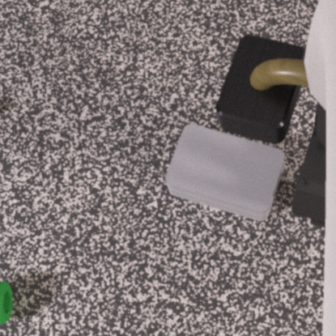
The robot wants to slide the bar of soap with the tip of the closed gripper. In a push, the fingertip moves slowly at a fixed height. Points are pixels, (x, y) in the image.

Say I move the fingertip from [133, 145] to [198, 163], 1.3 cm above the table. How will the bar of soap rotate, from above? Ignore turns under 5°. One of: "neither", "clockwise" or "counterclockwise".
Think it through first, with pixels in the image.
In the image, it goes mostly right.
The center of mass is at [225, 172].
The push's line passes through the center of mass.
Pushing right, through the center of mass, slides it with almost no turn.
Answer: neither
